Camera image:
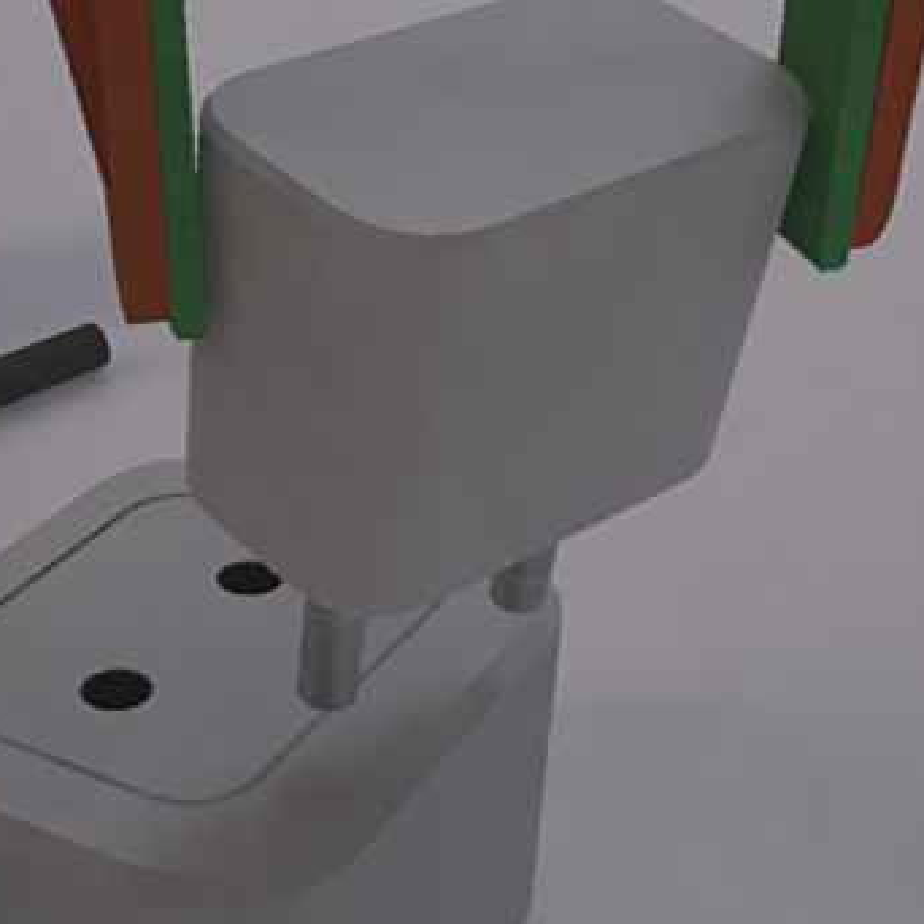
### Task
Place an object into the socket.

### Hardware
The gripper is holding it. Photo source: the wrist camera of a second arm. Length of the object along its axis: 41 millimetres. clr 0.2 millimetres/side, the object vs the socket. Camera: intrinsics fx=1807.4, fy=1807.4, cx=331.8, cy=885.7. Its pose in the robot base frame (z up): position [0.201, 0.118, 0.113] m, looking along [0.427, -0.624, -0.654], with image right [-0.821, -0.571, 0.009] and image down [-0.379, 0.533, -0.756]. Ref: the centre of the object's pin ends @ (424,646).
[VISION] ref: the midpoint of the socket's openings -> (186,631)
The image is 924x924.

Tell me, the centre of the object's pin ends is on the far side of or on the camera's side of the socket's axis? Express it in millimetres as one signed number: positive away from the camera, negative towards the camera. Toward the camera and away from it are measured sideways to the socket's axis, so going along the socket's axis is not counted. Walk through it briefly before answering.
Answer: Leading end at (424,646), socket at (186,631)
Gap along the axis ≈ 4.9 mm
Pushed straight in, it lands at (421,700)
Its miss has a component of 69.4 px towards the camera
Scale that way ≈ 7.22 px/mm
Offset = 69.4 / 7.22 = 9.6 mm
Answer: -9.6
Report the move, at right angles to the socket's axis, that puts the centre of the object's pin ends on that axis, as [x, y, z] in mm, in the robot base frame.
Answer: [20.5, 2.9, 0.0]
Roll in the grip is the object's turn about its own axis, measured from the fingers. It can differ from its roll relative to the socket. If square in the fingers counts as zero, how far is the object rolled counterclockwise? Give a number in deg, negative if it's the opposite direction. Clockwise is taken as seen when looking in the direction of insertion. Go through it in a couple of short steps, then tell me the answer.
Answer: Across its leading end, its midline runs from (405,630) to (443,661)
Square in the fingers, that would run from (417,627) to (431,664)
So it's rolled about 28° counterclockwise
Answer: 28
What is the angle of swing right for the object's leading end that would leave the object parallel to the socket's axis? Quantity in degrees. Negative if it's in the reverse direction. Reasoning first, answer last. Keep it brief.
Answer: Leading end at (424,646)
30 mm back along its center line: (487,278)
If it were straight, that would be at (444,246)
The difference has a component of 38.3 px right
At about 15.98 px/mm, that's 38.3 / 15.98 = 2.4 mm
Its top leans asin(2.4 / 30) = 5° that way, so its leading end points left
Answer: 5
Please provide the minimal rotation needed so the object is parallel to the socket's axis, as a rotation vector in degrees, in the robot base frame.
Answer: [4, 8, 0]
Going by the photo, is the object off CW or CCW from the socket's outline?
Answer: It's off 20° CW.
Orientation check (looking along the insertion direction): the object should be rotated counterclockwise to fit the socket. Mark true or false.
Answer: True
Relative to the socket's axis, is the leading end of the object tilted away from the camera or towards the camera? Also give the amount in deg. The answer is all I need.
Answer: away, 8°
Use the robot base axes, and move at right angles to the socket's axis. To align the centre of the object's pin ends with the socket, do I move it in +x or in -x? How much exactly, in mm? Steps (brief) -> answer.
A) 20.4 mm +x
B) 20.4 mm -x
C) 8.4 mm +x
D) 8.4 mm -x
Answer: Move right ≈ -18.3 mm, along [-0.81, -0.58, 0.00]
Move away from the camera ≈ 9.6 mm, along [0.58, -0.81, 0.00]
x: -18.3 × -0.81 + 9.6 × 0.58 = 20.4 mm
Answer: A
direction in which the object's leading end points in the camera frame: [-0.09, 0.66, 0.75]
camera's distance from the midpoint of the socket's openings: 14.6 cm
